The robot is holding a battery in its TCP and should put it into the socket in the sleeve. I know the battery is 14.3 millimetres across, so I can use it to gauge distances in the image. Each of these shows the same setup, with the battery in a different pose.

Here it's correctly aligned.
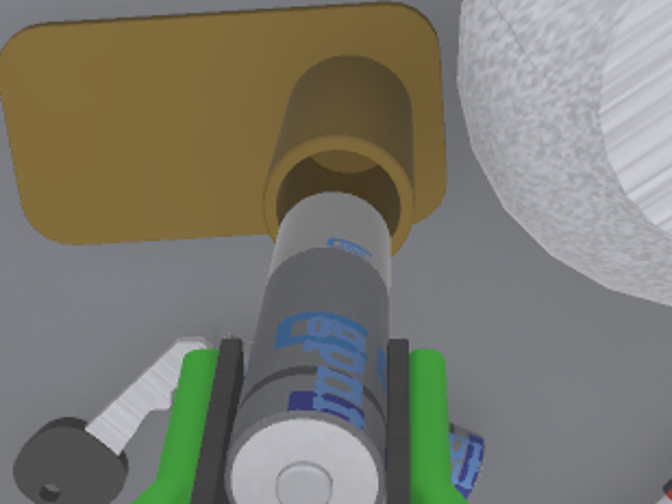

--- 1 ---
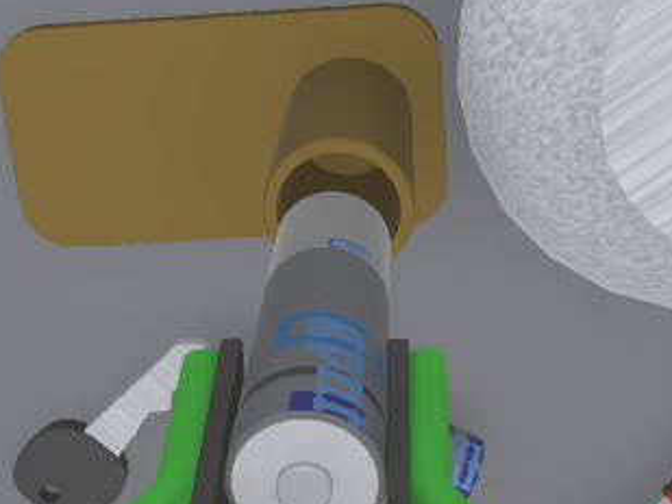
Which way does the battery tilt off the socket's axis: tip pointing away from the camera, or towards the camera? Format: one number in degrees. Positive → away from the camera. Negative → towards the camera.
0
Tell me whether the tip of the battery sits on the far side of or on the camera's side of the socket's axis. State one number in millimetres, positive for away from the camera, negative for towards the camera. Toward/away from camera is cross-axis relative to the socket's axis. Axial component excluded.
-0.4
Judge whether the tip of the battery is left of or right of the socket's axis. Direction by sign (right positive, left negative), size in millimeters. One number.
-0.1
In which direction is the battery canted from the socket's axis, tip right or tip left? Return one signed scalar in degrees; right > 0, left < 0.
0
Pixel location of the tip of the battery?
[333, 242]
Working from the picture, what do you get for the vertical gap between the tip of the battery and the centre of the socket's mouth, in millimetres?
11.0 mm
